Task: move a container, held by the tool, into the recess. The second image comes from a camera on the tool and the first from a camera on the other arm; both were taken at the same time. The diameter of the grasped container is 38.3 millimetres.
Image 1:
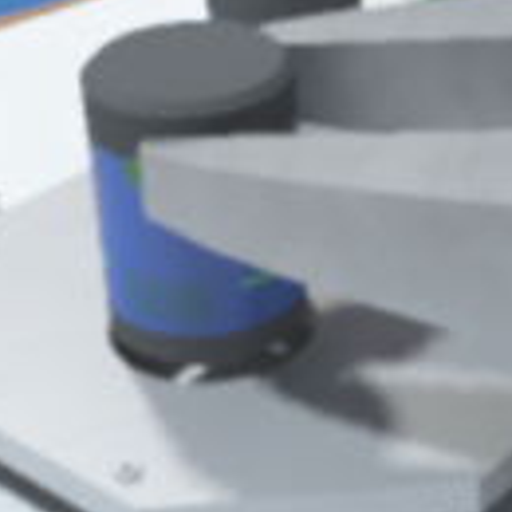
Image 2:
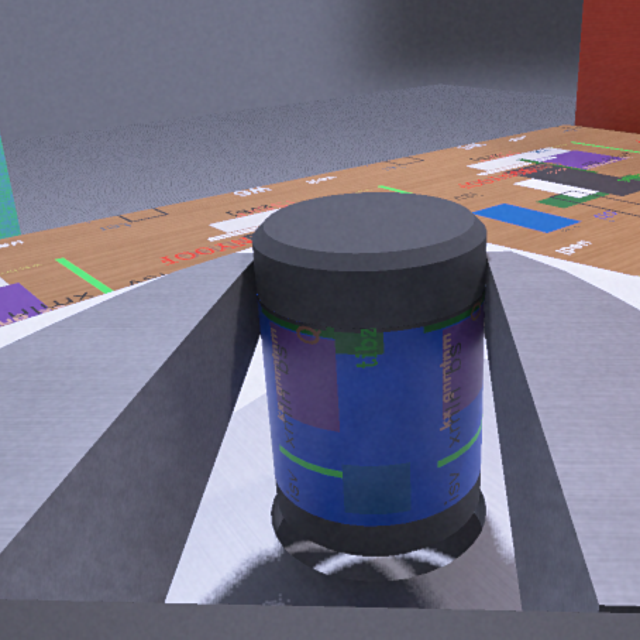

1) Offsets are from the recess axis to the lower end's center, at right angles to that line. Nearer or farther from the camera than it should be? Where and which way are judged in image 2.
farther
